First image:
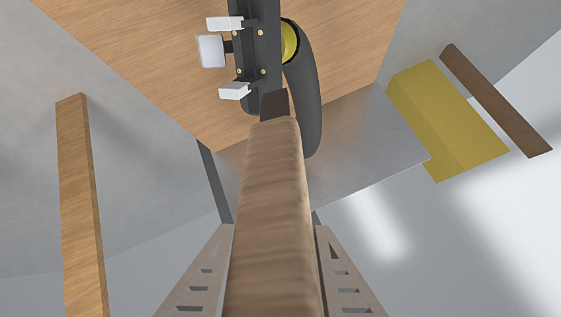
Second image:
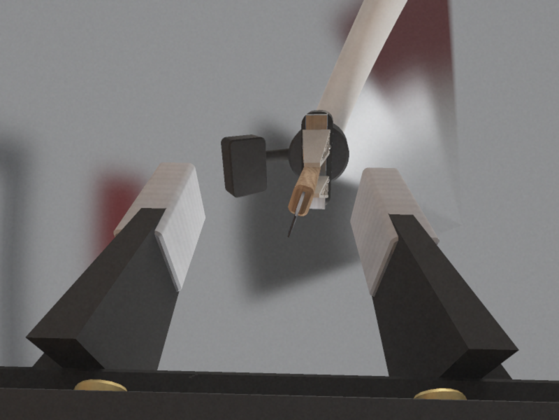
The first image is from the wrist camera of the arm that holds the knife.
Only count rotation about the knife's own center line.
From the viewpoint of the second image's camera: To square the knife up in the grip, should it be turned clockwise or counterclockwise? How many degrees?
Counterclockwise, 18°
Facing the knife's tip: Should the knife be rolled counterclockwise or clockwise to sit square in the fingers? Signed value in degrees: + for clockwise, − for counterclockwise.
-18
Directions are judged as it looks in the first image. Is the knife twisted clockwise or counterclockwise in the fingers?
Counterclockwise
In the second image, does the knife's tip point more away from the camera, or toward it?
Toward
